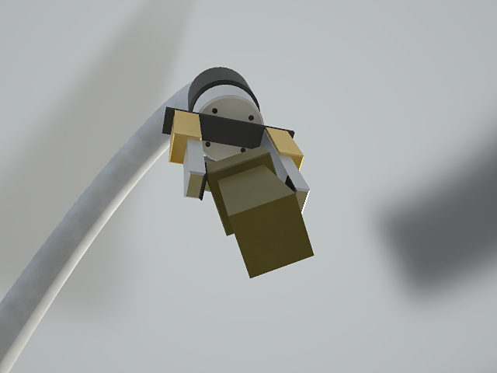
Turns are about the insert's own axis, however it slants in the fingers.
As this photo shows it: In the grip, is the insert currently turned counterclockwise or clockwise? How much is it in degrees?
Counterclockwise, 29 degrees
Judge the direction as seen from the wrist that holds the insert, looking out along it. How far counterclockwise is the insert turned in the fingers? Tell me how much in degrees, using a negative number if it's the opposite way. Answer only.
-29
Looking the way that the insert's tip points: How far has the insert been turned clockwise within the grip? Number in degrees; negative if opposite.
29
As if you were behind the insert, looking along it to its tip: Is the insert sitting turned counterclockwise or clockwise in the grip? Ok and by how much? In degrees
Clockwise, 29 degrees
